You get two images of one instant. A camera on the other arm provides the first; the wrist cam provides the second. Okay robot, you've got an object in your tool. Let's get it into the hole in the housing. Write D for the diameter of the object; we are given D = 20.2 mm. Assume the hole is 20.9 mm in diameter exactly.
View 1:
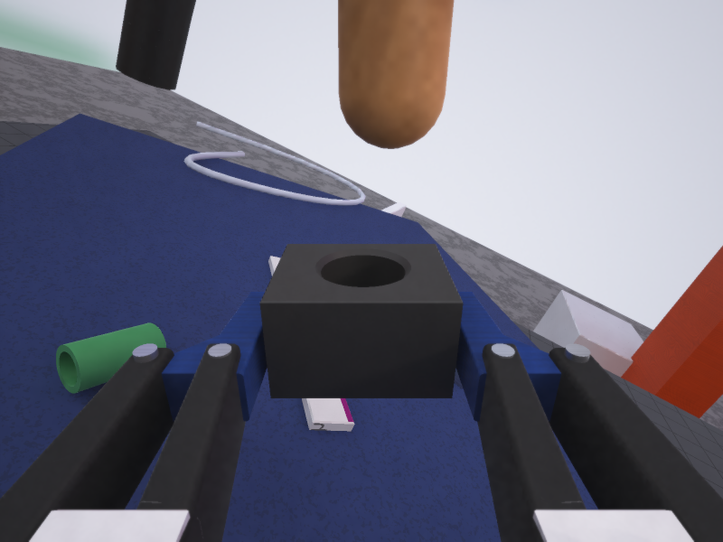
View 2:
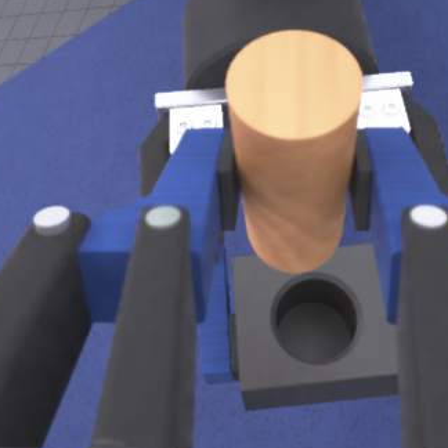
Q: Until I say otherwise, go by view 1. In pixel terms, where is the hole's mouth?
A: (363, 265)
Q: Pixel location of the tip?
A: (389, 147)
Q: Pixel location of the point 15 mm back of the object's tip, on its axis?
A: (392, 63)
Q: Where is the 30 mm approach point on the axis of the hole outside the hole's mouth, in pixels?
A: (363, 138)
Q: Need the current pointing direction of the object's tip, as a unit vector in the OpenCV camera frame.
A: [-0.02, 0.91, 0.41]
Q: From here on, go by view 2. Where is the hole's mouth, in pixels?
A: (316, 316)
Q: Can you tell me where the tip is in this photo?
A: (294, 242)
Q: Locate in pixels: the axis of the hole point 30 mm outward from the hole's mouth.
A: (322, 273)
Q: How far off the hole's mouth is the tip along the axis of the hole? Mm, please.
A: 29.2 mm
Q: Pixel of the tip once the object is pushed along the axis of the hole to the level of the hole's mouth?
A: (292, 288)
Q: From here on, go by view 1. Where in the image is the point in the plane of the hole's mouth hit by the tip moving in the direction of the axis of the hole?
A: (385, 279)
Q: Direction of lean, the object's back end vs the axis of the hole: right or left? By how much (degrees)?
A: right, 0.9°
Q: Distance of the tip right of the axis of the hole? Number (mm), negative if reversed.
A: 5.4
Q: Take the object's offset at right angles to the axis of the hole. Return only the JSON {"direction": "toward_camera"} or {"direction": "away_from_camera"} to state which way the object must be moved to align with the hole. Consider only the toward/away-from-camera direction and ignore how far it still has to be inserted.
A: {"direction": "away_from_camera"}
